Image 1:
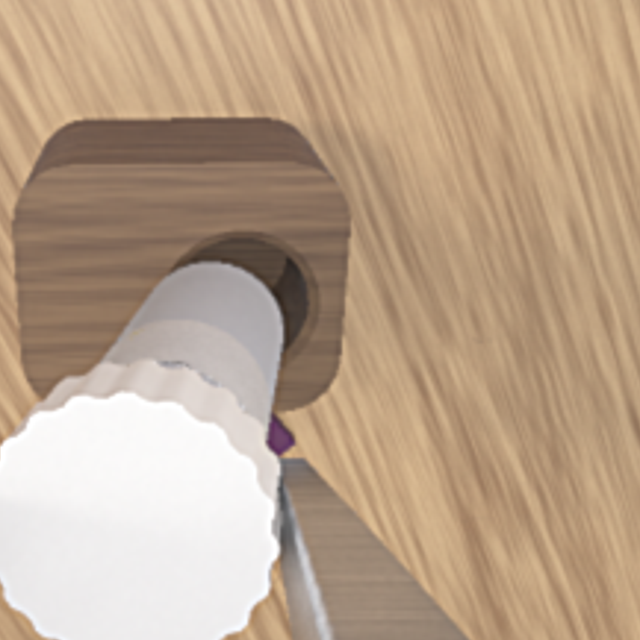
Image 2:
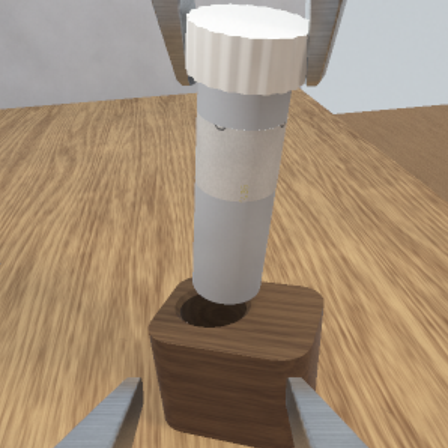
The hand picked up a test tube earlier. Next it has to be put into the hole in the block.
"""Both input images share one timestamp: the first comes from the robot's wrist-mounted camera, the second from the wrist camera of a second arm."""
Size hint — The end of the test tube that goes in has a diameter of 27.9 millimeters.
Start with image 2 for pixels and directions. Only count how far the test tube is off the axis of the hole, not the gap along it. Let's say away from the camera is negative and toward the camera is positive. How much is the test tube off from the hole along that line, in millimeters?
+1 mm

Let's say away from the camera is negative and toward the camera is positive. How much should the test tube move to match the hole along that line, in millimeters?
-1 mm

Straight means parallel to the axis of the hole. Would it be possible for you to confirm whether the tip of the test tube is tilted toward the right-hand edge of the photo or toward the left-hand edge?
It is tilted toward the left-hand edge.

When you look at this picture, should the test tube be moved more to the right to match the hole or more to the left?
left

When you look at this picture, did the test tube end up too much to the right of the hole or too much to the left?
right

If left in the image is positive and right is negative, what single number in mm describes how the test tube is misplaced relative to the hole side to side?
-6 mm

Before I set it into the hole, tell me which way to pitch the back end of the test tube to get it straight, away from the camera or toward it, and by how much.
Away from the camera by 8.5°

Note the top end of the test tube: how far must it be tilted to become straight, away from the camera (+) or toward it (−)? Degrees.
8.5°

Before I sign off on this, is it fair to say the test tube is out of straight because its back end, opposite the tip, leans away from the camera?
No
